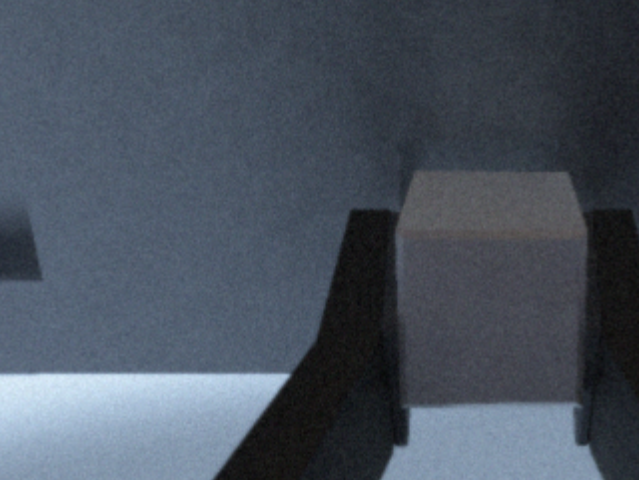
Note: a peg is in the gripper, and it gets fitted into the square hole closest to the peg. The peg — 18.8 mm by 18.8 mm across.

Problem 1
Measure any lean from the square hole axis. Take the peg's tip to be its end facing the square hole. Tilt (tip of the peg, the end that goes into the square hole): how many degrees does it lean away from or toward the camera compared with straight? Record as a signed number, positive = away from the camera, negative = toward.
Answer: 11°
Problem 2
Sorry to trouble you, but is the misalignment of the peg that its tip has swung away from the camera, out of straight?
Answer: Yes
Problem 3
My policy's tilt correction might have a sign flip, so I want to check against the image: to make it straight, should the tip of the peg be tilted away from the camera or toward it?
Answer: The tip should be tilted toward the camera.
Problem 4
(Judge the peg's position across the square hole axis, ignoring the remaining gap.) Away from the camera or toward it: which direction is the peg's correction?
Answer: Toward the camera.
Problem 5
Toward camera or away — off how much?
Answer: 1.4 mm away from the camera.
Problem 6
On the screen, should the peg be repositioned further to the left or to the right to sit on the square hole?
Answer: It should be repositioned further to the left.
